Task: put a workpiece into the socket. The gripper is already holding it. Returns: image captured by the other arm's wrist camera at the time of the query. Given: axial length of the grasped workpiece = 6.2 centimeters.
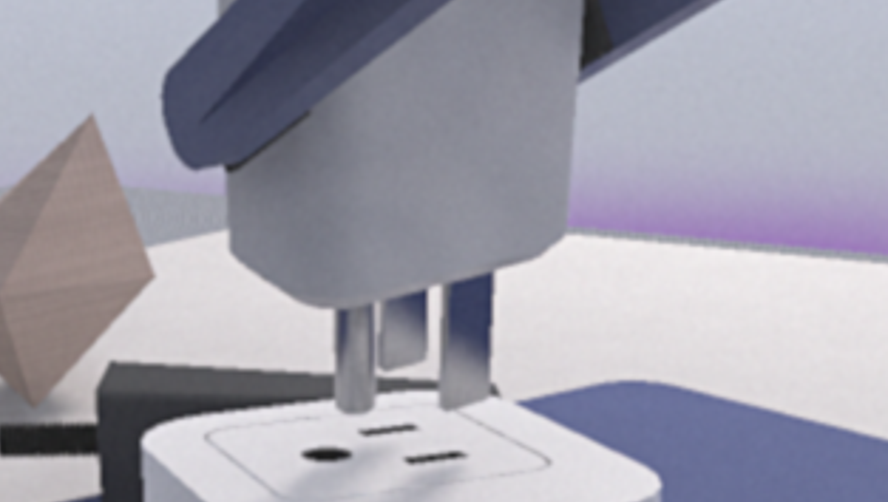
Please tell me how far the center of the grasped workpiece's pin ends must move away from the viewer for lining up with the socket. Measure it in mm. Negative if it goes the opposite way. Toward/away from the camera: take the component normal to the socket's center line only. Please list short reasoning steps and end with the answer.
Tip at [396, 396], socket at [372, 448]
Gap along the axis ≈ 5.9 mm
Pushed straight in, it lands at [396, 444]
Its miss has a component of 4.4 px away from the viewer
Scale that way ≈ 2.4 px/mm
Offset = 4.4 / 2.4 = 1.8 mm
Final answer: -1.8
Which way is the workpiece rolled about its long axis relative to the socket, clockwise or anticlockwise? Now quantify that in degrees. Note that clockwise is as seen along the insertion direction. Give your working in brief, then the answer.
Across its tip, its midline runs from [338, 413] to [453, 379]
Matched to the socket, that would run from [333, 409] to [458, 383]
So it's rolled about 9° anticlockwise
Final answer: 9 deg anticlockwise
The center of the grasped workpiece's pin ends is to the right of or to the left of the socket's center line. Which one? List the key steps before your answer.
Tip at [396, 396], socket at [372, 448]
Gap along the axis ≈ 5.9 mm
Pushed straight in, it lands at [396, 444]
Its miss has a component of 24.1 px to the right
Scale that way ≈ 8.42 px/mm
Offset = 24.1 / 8.42 = 2.9 mm
Final answer: Right
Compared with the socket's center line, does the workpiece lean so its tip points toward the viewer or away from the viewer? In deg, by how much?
12 deg away
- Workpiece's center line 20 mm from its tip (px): [398, 235]
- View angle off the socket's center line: 73 deg
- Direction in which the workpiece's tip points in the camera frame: [0.02, 0.85, 0.53]
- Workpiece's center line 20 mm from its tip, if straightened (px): [398, 225]
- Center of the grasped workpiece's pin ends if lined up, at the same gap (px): [372, 400]
